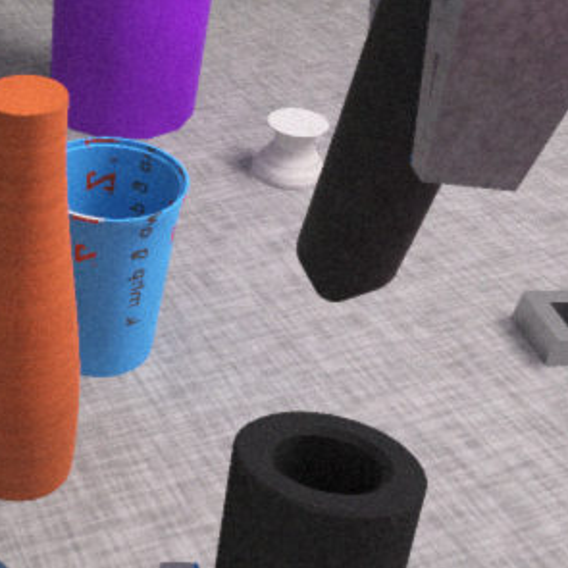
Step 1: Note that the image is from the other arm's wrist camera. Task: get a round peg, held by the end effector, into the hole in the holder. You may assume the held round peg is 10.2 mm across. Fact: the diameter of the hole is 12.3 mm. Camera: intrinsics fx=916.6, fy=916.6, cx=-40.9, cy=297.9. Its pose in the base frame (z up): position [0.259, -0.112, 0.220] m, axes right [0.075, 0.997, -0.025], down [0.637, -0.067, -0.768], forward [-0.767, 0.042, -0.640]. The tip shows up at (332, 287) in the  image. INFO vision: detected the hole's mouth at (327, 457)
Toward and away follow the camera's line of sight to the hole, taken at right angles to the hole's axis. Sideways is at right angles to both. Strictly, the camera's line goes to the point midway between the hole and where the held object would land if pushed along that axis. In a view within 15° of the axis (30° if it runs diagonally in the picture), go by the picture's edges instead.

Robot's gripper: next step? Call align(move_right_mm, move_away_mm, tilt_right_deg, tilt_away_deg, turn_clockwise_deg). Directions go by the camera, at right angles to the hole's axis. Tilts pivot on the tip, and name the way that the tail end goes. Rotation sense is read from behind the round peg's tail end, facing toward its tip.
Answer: align(2.8, -1.0, -8, 30, 0)
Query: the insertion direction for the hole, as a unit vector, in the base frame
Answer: [0.26, -0.04, -0.97]
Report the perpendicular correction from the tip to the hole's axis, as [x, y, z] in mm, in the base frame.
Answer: [2.2, 2.0, 0.5]
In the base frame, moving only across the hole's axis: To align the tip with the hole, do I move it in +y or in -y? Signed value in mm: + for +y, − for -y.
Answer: 2
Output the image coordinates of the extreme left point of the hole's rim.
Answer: (272, 445)
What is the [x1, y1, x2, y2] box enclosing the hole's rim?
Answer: [272, 428, 385, 489]
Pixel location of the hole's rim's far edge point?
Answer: (332, 431)
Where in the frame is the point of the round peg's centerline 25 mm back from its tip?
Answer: (403, 120)
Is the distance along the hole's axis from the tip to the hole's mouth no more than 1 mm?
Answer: no
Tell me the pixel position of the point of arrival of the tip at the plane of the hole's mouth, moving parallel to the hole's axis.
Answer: (303, 447)
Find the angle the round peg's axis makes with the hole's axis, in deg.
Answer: 30.9°
